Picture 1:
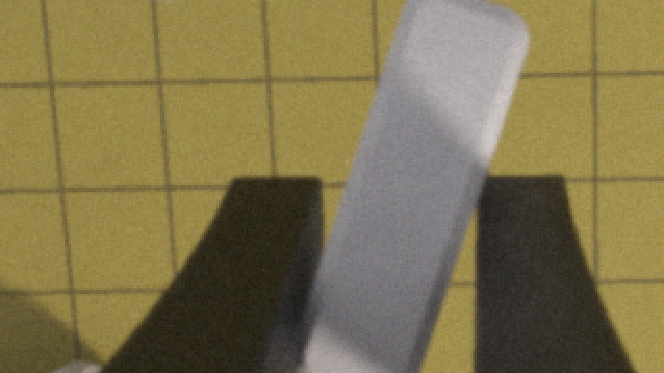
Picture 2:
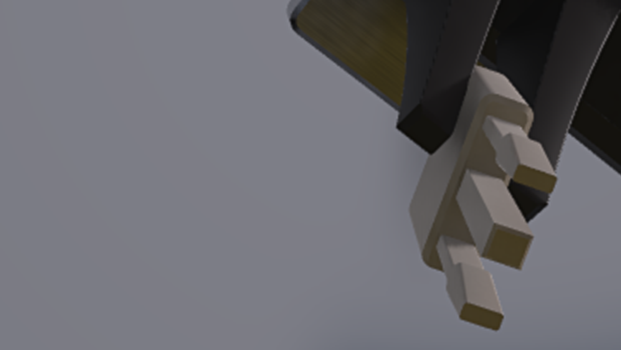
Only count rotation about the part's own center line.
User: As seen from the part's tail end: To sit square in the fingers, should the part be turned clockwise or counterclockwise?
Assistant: counterclockwise
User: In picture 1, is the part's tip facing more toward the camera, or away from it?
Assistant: away
